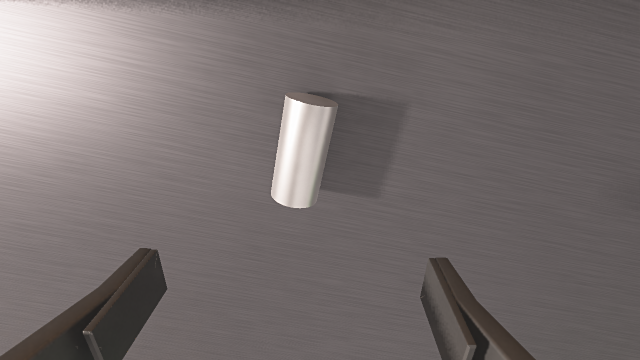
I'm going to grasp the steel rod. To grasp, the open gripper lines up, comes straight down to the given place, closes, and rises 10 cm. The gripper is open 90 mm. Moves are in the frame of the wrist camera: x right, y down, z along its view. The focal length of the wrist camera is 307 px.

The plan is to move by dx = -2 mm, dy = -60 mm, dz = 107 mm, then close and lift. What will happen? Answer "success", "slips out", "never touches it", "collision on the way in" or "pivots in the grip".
success

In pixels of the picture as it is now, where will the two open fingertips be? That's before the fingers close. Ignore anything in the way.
(239, 138) and (368, 142)

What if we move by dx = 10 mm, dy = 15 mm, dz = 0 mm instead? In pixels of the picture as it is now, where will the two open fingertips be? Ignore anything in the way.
(192, 311) and (452, 320)

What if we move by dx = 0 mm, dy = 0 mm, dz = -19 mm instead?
(129, 288) and (446, 299)

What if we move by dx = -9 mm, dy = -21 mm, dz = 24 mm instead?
(170, 203) and (383, 209)

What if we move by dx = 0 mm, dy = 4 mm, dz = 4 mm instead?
(169, 277) and (419, 285)

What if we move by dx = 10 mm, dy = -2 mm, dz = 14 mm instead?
(206, 254) and (436, 261)

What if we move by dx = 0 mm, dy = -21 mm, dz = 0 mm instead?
(163, 207) and (423, 215)

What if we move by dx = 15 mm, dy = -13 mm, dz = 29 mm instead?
(231, 219) and (435, 225)

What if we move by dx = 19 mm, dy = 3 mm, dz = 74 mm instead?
(259, 238) and (412, 243)
